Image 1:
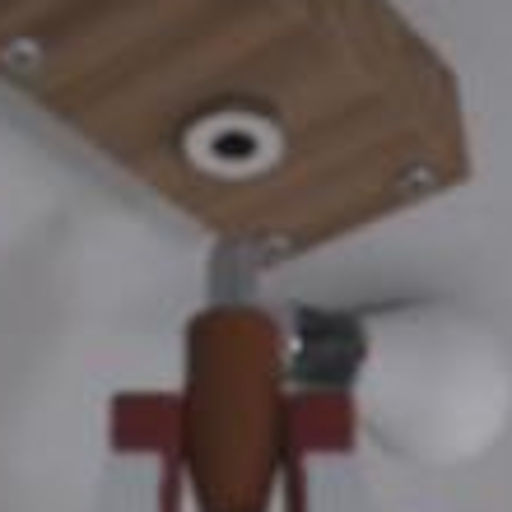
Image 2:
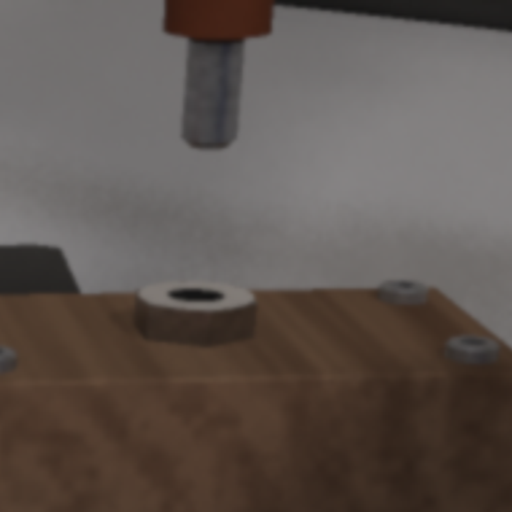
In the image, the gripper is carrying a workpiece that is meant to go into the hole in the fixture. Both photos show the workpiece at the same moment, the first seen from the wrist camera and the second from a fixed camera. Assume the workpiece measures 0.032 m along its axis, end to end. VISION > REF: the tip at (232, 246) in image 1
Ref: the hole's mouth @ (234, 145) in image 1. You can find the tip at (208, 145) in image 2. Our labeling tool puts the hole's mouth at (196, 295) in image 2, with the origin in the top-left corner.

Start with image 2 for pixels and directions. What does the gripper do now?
It's lined up and straight, so push it straight in.
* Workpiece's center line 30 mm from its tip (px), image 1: (232, 496)
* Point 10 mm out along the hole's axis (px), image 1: (234, 211)
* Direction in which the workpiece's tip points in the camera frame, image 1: [0.00, -0.79, 0.62]
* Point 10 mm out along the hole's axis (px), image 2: (203, 196)
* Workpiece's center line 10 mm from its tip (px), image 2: (216, 41)
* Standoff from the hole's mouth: 15.0 mm
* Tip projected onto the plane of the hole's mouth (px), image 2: (196, 295)
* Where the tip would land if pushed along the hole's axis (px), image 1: (232, 146)
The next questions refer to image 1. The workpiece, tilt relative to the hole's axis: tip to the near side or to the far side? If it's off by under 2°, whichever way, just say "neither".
neither
